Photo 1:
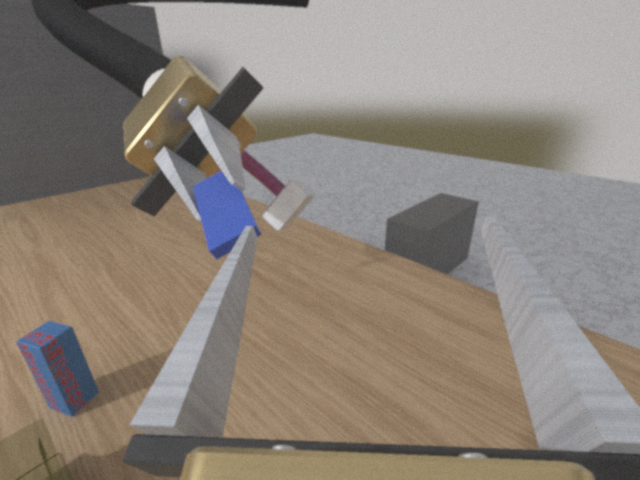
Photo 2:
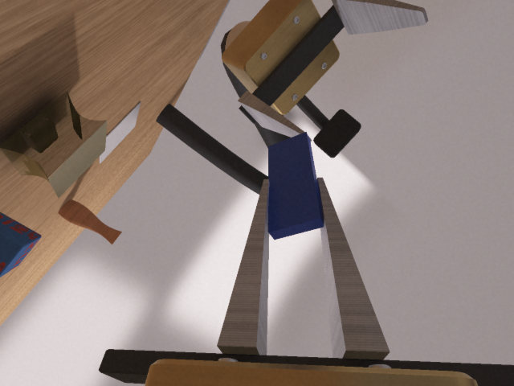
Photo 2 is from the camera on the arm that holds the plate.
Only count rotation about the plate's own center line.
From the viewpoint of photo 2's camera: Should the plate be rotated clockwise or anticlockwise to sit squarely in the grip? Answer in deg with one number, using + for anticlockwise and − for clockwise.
-21
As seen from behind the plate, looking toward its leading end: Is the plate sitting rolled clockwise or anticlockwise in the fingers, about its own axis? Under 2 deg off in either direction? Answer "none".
anticlockwise
